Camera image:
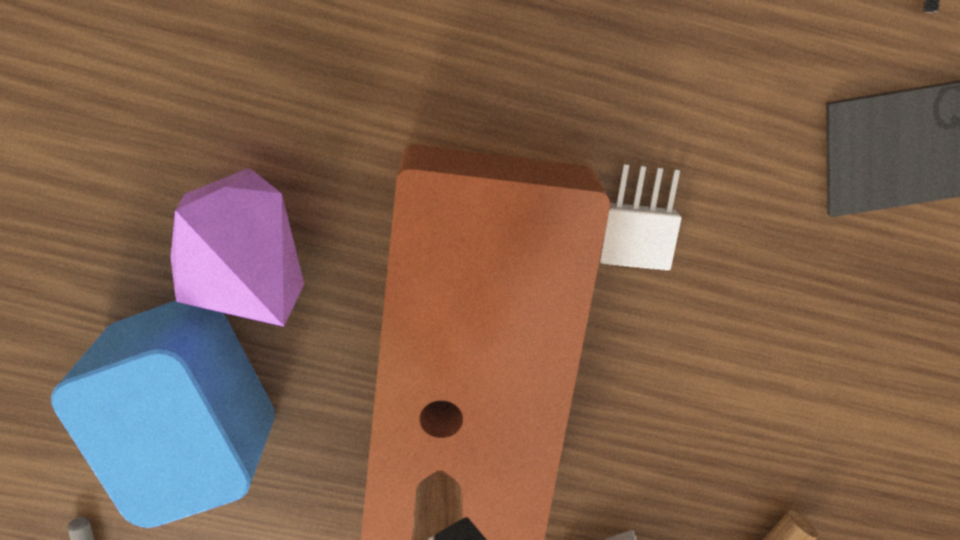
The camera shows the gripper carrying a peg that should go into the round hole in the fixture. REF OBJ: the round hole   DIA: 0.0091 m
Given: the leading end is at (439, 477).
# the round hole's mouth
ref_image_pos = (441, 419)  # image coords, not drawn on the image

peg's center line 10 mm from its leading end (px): (438, 511)
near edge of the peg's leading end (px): (439, 470)
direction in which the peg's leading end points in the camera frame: [-0.02, -0.38, 0.93]
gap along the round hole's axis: 20 mm
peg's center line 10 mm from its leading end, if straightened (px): (438, 511)
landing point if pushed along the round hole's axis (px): (441, 419)
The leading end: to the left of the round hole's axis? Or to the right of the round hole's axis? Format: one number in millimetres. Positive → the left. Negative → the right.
0
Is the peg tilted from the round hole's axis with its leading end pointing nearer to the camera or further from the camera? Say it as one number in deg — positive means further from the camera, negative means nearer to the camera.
0
